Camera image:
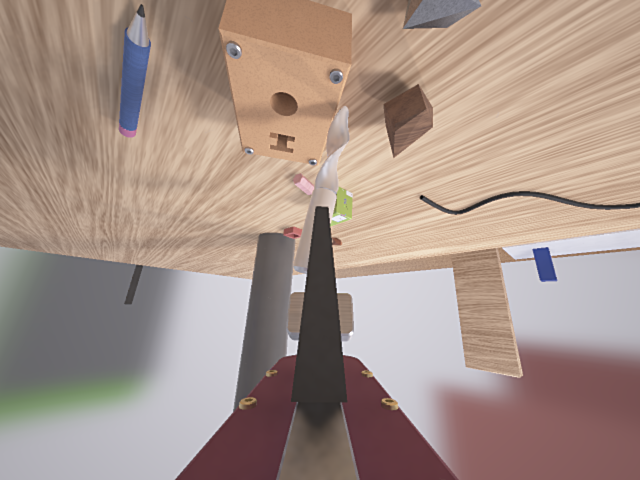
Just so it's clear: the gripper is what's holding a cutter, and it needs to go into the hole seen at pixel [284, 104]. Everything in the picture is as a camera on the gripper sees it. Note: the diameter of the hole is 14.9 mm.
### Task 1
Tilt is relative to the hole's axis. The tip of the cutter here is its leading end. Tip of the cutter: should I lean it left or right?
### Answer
Left.
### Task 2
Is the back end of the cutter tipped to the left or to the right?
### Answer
left
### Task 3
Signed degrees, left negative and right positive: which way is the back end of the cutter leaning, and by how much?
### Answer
-9°
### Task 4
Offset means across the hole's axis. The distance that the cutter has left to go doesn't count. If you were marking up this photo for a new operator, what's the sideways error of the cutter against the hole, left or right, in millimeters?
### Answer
Right, 32.6 mm
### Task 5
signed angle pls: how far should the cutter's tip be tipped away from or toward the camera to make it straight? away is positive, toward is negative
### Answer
+2°
